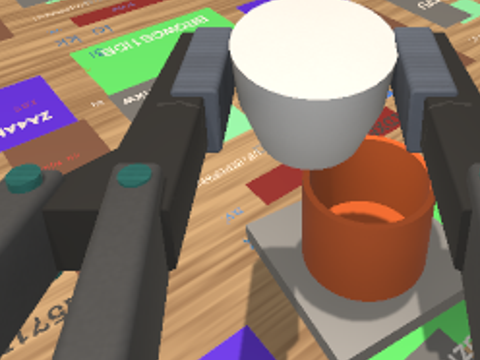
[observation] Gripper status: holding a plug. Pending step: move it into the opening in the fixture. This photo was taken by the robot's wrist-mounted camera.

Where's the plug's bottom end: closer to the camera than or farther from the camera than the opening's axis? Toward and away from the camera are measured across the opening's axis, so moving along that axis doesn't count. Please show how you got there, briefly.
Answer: Leading end at (309, 128), opening at (369, 177)
Gap along the axis ≈ 28.0 mm
Pushed straight in, it lands at (308, 215)
Its miss has a component of 41.4 px closer to the camera
Scale that way ≈ 2.73 px/mm
Offset = 41.4 / 2.73 = 15.2 mm
Answer: Closer
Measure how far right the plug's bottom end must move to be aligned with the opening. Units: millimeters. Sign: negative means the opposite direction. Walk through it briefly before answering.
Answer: Leading end at (309, 128), opening at (369, 177)
Gap along the axis ≈ 28.0 mm
Pushed straight in, it lands at (308, 215)
Its miss has a component of 58.7 px left
Scale that way ≈ 3.78 px/mm
Offset = 58.7 / 3.78 = 15.5 mm
Answer: 15.5
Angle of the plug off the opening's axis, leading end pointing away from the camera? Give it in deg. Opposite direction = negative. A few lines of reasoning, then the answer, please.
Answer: Leading end at (309, 128)
20 mm back along its center line: (313, 62)
If it were straight, that would be at (310, 54)
The difference has a component of 6.6 px closer to the camera
At about 2.49 px/mm, that's 6.6 / 2.49 = 2.7 mm
Its tail end leans asin(2.7 / 20) = 8° that way, so its leading end points farther from the camera
Answer: 8
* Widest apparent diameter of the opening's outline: 121 px
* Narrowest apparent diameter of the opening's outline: 84 px
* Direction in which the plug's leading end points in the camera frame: [-0.03, 0.79, 0.61]
